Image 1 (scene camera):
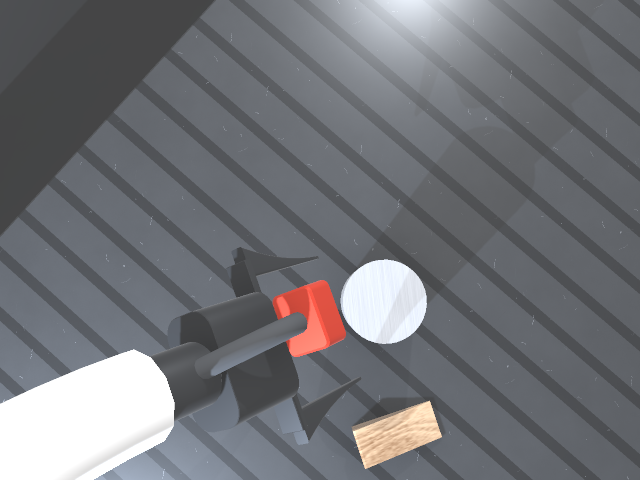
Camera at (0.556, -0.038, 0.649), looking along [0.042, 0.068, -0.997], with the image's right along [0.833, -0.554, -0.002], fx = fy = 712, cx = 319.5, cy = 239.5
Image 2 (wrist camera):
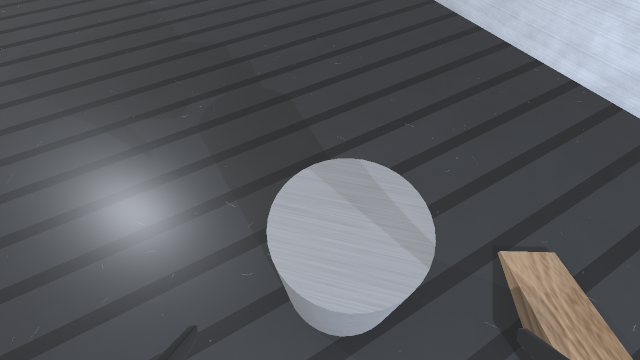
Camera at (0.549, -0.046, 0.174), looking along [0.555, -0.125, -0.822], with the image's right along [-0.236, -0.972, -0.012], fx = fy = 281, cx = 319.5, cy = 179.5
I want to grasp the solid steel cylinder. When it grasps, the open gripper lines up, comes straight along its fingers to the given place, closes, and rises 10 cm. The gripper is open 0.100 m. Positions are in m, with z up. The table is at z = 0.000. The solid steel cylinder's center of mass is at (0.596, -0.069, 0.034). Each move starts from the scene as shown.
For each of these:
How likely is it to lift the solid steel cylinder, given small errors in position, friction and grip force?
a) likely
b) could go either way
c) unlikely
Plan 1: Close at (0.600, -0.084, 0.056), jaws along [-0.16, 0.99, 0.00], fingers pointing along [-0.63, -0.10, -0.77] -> b
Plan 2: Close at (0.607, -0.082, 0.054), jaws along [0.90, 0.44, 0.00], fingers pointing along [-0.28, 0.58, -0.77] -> c
